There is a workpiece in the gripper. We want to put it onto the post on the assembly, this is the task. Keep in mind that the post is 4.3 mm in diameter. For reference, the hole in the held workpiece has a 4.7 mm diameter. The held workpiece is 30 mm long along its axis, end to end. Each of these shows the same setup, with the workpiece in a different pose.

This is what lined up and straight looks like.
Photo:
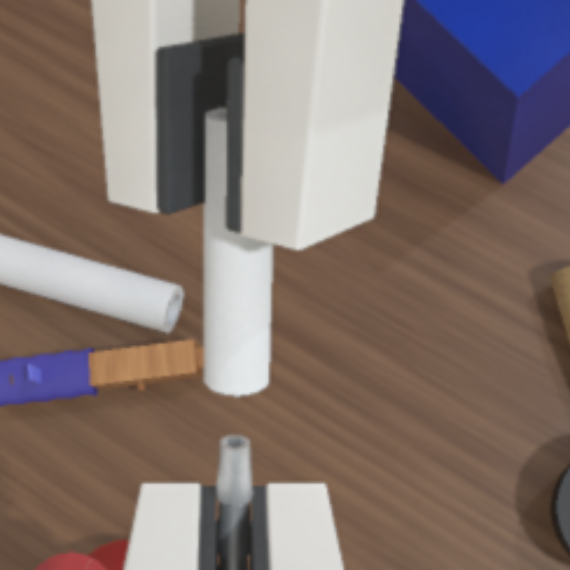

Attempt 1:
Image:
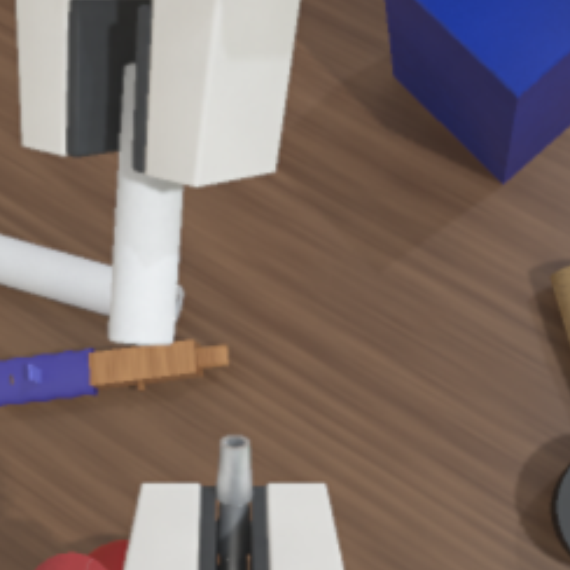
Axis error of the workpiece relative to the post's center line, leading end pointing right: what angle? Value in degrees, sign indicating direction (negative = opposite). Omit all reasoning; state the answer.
-3.8

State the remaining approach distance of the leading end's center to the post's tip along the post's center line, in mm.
12 mm

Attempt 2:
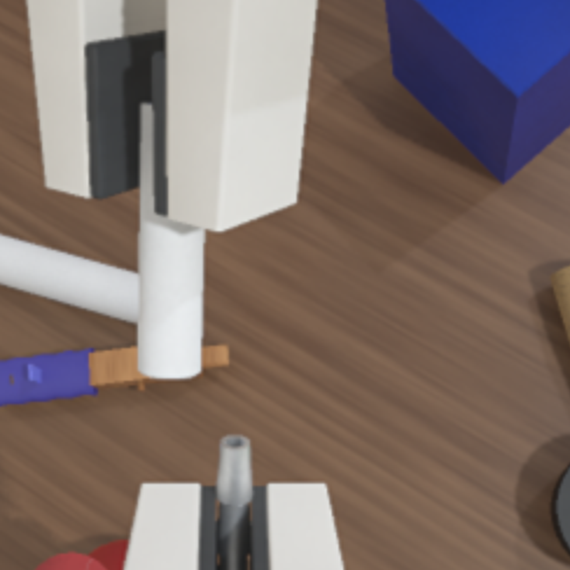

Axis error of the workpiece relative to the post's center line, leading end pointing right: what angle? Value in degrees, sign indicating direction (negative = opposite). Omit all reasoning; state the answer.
-1.2

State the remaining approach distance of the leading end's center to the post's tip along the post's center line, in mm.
7 mm

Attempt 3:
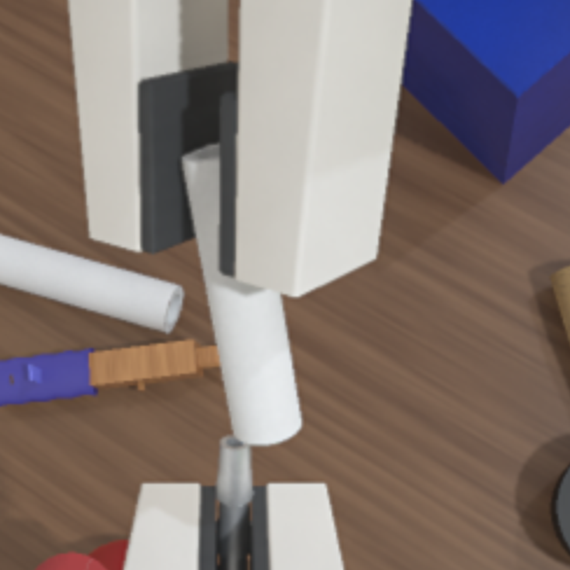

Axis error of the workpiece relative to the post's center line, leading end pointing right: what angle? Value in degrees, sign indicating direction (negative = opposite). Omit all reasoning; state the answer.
+10.5

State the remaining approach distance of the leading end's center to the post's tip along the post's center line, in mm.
6 mm

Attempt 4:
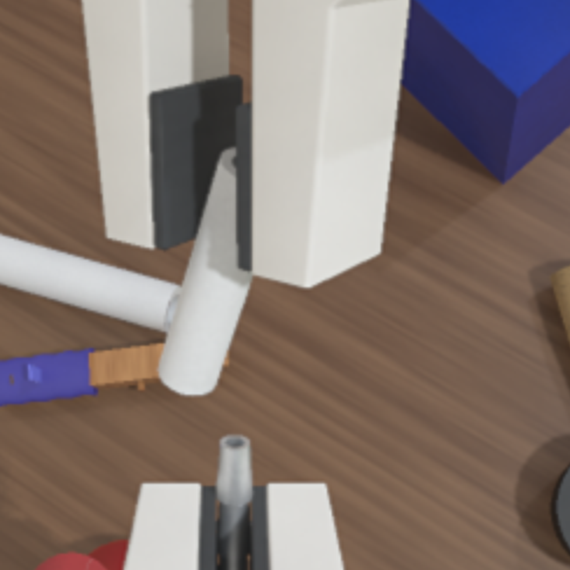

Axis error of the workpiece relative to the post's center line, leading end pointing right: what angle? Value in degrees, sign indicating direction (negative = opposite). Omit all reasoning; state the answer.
-13.9

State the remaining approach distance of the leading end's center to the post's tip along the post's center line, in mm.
4 mm
